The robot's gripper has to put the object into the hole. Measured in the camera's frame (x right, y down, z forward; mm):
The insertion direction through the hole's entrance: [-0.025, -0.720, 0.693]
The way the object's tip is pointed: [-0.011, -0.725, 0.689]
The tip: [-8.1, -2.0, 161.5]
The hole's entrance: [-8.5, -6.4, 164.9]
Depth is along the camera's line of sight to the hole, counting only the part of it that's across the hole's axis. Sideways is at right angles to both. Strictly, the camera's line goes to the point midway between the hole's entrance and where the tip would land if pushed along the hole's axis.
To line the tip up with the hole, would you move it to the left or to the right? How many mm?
0.3 mm left
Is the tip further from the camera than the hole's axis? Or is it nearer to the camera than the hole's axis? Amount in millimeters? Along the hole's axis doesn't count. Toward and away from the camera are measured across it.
0.6 mm further
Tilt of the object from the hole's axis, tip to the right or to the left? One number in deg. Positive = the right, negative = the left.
0.8
